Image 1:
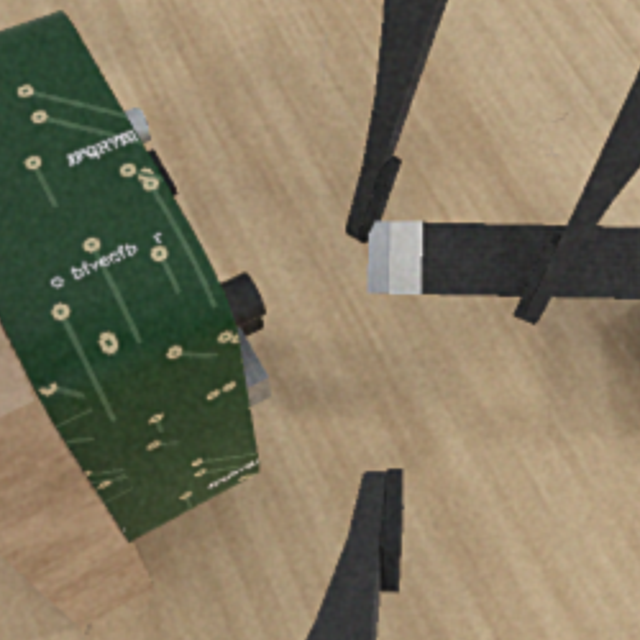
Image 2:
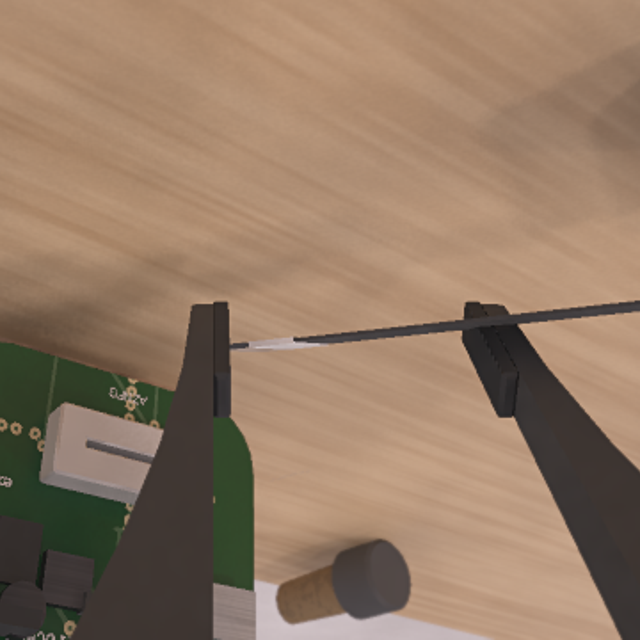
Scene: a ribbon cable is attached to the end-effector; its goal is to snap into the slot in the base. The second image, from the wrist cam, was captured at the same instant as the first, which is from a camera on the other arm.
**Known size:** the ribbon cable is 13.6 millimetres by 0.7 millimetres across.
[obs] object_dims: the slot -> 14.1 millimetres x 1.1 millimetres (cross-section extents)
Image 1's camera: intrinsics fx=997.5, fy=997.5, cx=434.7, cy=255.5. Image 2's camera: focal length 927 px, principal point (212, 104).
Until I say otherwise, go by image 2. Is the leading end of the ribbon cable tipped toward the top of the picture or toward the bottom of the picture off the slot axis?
Up
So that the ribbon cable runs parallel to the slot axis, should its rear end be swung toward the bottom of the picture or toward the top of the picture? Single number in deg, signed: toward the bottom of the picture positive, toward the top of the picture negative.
-26
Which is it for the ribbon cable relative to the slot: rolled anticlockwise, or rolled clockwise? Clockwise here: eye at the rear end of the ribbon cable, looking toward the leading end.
Anticlockwise
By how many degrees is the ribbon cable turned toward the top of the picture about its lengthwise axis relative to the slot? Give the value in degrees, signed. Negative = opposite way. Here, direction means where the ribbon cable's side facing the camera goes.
-23
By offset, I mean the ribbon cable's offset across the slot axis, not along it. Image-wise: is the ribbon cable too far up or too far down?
Too far up
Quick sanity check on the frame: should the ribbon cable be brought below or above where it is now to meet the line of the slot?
Below
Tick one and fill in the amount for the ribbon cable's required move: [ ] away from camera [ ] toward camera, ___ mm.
Toward camera, 2.7 mm
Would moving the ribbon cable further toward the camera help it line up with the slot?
Yes
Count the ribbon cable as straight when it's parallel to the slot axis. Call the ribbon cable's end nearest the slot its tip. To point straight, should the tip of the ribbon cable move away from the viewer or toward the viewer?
away
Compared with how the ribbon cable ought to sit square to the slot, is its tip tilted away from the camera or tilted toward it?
Toward it
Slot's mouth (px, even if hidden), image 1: (215, 319)
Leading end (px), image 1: (368, 257)
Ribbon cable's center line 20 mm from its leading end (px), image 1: (475, 259)
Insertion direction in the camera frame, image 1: [-0.84, 0.41, -0.34]
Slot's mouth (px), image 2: (129, 453)
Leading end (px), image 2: (240, 348)
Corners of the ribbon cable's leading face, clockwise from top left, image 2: (219, 345), (259, 347), (260, 352), (219, 350)
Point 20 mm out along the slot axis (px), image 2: (198, 407)
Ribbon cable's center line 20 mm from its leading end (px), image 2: (387, 333)
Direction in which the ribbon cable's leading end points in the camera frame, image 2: [-0.90, 0.20, 0.38]
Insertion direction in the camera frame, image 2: [-0.53, 0.56, 0.63]
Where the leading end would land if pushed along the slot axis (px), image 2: (130, 427)
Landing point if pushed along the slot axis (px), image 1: (217, 329)
